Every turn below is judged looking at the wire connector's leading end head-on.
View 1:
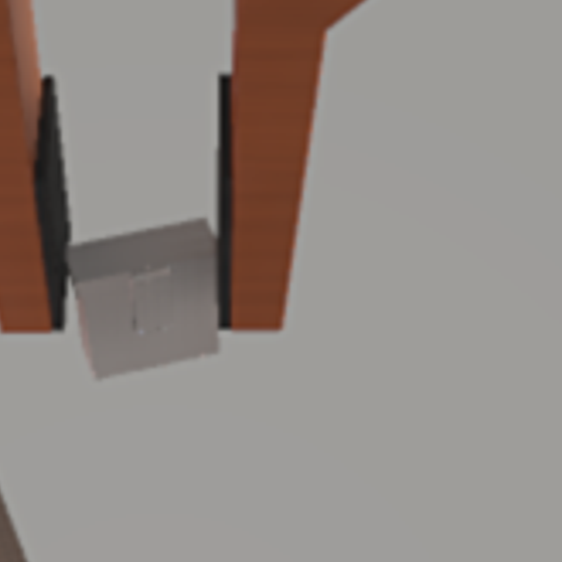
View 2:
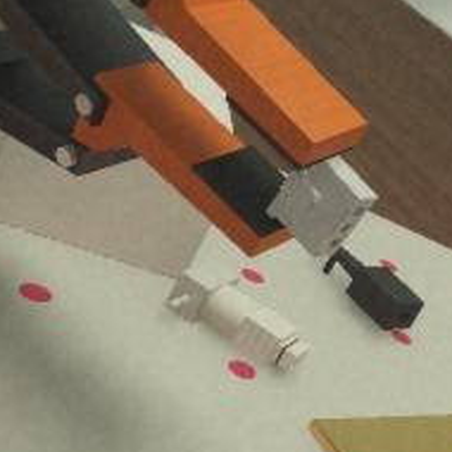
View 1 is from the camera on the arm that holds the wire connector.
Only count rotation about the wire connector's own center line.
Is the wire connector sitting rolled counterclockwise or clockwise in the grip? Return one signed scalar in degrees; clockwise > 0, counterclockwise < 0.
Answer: 15

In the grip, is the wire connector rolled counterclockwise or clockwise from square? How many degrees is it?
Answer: Clockwise, 15°

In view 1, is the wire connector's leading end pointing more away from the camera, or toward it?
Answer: Away
